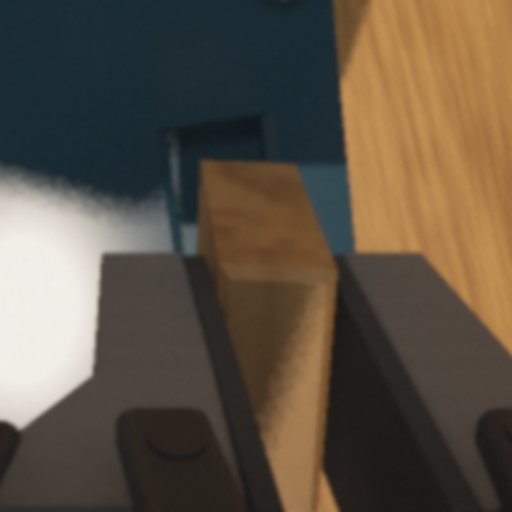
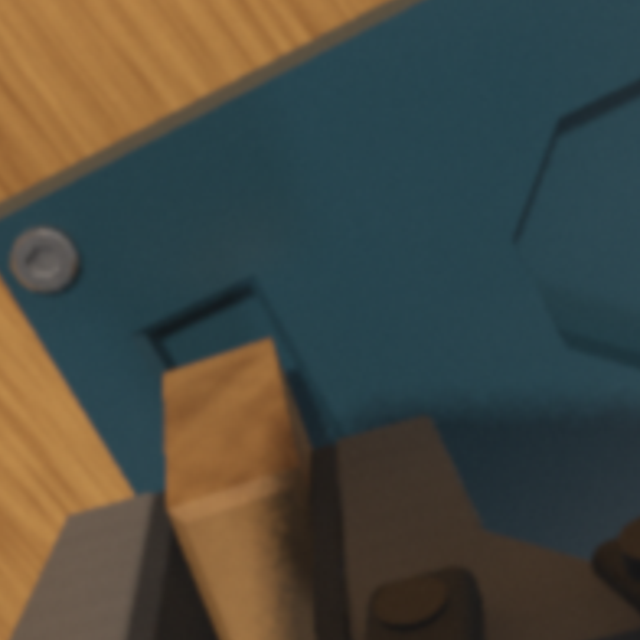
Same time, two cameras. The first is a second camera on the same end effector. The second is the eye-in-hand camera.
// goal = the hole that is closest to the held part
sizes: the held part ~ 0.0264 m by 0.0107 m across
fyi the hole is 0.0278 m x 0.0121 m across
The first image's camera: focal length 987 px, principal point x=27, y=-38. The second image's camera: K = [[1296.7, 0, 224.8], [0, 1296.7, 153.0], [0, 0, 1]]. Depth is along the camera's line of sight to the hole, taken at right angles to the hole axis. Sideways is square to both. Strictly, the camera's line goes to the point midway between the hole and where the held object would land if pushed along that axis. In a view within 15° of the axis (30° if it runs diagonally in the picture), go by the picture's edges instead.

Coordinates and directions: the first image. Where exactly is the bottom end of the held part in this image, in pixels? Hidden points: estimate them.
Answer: x=241, y=262
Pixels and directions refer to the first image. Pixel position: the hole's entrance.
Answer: x=227, y=227
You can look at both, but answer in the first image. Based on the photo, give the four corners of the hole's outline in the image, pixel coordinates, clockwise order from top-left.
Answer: x=165, y=136, x=263, y=121, x=286, y=314, x=193, y=327
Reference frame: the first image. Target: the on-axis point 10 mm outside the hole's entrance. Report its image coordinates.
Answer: x=244, y=272
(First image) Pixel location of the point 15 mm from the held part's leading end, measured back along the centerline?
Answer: x=257, y=335
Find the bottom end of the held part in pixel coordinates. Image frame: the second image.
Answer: x=260, y=467
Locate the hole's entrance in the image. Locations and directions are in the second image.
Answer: x=260, y=425
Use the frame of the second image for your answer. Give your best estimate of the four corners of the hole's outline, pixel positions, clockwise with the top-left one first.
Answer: x=144, y=339, x=249, y=288, x=374, y=507, x=272, y=553
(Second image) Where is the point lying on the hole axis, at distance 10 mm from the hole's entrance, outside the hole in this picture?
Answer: x=258, y=474
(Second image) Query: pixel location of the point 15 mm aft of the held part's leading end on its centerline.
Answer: x=274, y=557
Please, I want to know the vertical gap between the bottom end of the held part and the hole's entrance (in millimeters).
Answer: 8
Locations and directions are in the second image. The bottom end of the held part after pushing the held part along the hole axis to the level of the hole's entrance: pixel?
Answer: x=262, y=427
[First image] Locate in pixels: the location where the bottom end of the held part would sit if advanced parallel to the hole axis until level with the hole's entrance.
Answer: x=227, y=225
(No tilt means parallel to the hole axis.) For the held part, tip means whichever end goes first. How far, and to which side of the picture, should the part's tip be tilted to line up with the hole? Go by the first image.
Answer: 4° to the left
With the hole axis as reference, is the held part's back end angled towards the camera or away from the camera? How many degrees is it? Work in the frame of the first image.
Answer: 5 degrees towards
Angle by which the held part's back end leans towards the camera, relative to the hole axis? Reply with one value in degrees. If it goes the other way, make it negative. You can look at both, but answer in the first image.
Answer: 5
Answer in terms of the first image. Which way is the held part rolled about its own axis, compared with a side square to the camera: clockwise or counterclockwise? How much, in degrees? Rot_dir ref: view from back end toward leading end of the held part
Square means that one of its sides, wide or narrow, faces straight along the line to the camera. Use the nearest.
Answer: 14 degrees clockwise
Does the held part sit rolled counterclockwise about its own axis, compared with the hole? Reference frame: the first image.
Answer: no
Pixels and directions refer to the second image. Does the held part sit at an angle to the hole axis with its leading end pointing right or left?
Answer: left
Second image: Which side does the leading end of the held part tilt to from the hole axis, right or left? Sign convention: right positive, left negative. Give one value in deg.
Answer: -6
